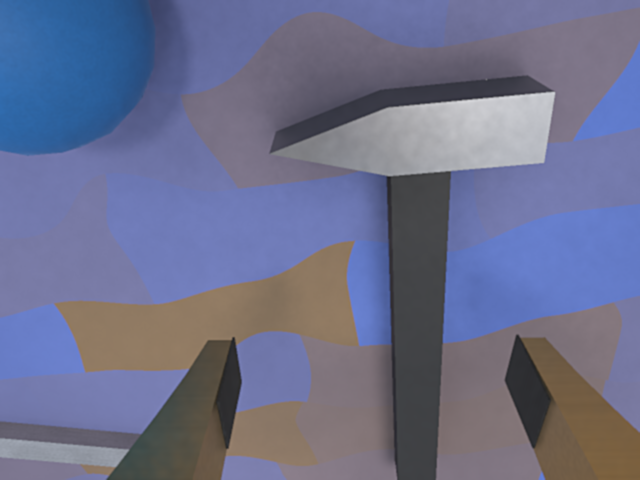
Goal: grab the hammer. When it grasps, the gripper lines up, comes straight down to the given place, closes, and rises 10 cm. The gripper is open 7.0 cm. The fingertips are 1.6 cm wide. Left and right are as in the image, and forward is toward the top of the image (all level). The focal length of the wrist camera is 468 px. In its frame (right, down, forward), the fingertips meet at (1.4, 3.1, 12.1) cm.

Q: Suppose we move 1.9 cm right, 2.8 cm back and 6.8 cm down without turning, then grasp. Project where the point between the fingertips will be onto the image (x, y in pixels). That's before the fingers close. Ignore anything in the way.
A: (402, 287)

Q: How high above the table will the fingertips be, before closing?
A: 0.9 cm

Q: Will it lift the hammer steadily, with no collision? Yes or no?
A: Yes

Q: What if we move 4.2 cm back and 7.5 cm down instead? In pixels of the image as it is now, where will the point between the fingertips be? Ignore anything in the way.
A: (353, 303)

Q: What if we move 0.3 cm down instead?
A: (372, 350)

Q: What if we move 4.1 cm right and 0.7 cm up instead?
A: (541, 381)

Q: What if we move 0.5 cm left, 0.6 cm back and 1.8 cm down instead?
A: (350, 329)

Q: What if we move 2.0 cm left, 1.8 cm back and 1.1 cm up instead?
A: (295, 441)

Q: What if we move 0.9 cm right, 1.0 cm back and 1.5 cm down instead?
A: (396, 346)

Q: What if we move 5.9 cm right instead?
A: (601, 361)
